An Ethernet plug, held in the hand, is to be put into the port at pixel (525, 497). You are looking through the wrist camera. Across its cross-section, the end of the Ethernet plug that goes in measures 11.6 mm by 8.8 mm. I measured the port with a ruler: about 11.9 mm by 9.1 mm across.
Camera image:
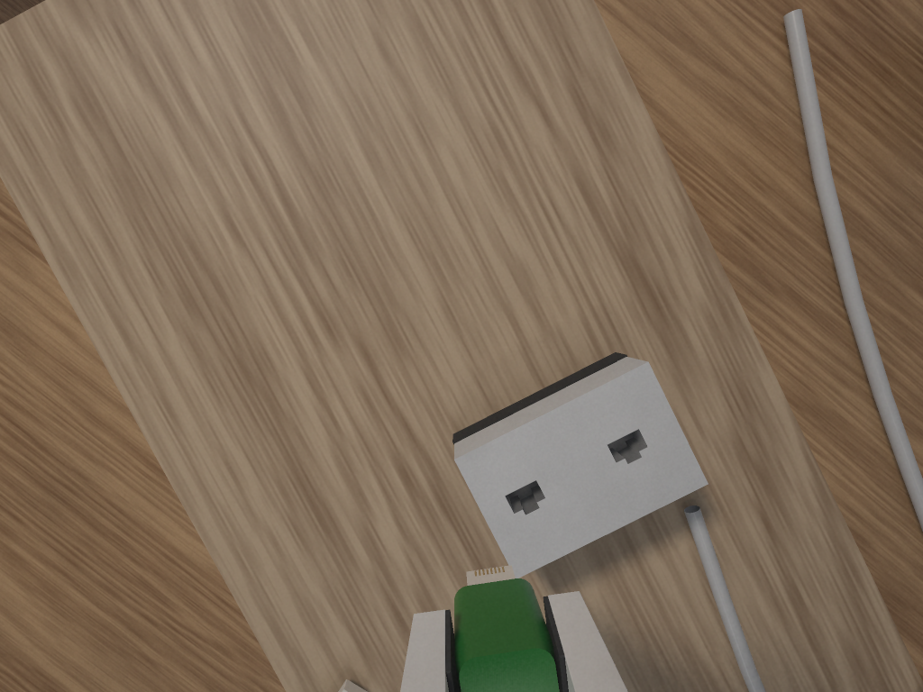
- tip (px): [490, 581]
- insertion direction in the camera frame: [0.00, -0.06, 1.00]
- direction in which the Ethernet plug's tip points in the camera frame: [-0.01, 0.03, 1.00]
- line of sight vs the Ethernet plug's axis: 22°
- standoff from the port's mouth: 46.1 mm
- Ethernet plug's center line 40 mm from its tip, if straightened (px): [504, 689]
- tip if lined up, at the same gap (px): [548, 557]
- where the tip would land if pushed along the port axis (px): [482, 514]

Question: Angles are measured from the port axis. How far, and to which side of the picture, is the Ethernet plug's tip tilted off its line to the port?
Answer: 2° to the left

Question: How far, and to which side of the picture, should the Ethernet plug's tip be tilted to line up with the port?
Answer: 2° to the right

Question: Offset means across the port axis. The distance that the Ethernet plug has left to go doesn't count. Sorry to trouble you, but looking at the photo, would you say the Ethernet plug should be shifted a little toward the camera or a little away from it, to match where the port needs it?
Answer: toward

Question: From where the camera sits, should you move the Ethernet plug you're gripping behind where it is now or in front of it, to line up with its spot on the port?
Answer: In front

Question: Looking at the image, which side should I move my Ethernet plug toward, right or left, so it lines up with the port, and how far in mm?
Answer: Right, 15.6 mm

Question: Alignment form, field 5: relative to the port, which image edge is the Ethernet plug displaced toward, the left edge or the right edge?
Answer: Left edge

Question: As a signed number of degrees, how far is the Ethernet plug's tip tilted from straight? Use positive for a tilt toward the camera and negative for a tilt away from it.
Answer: -4°

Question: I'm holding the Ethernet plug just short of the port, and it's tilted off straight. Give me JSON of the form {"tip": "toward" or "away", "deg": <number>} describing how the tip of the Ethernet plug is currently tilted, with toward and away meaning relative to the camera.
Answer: {"tip": "away", "deg": 4}

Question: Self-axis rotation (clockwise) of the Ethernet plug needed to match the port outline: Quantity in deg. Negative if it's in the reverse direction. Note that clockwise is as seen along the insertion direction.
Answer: -19

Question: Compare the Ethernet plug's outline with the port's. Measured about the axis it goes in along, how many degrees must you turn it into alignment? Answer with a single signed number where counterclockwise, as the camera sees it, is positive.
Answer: +19 degrees
